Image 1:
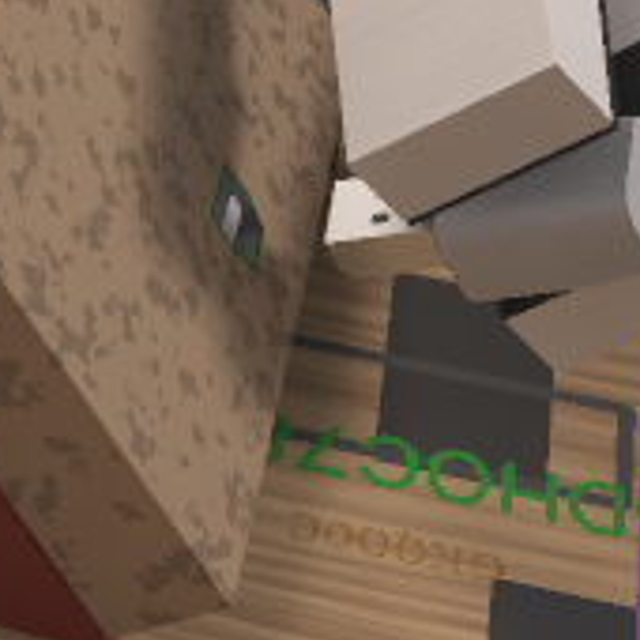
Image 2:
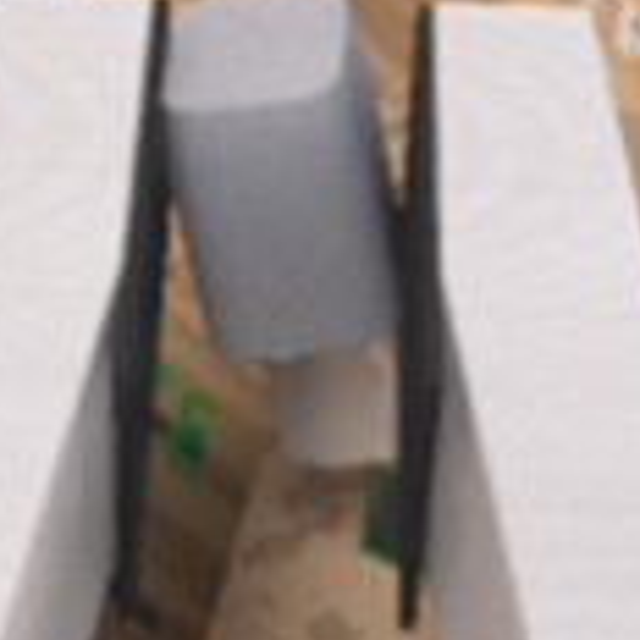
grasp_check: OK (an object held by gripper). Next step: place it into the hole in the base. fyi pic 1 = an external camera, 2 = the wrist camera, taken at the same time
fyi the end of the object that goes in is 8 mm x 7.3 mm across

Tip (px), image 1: (342, 235)
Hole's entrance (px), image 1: (238, 218)
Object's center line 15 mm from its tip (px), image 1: (487, 215)
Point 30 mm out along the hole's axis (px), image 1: (514, 129)
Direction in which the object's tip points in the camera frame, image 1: [-0.80, 0.16, 0.57]
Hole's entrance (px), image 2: (427, 519)
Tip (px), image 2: (340, 424)
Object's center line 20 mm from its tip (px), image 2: (286, 187)
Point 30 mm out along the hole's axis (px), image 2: (411, 197)
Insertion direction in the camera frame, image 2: [0.06, 0.85, 0.53]
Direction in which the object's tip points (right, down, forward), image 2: [0.17, 0.89, 0.43]
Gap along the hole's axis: 8.6 mm
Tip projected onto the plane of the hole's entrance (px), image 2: (347, 509)
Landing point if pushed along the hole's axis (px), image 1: (265, 259)
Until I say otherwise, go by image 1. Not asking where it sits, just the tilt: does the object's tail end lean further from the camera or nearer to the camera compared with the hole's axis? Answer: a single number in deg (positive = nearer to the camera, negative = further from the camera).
-0.7
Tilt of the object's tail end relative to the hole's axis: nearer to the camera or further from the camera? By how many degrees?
0.7° further
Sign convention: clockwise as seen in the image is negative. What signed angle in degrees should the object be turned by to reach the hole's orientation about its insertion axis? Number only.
-11.0
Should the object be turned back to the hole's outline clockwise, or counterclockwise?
clockwise
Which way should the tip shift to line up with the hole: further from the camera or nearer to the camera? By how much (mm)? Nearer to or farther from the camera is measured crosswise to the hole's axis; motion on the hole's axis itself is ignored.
3.1 mm nearer
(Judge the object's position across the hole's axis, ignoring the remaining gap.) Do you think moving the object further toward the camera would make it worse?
No
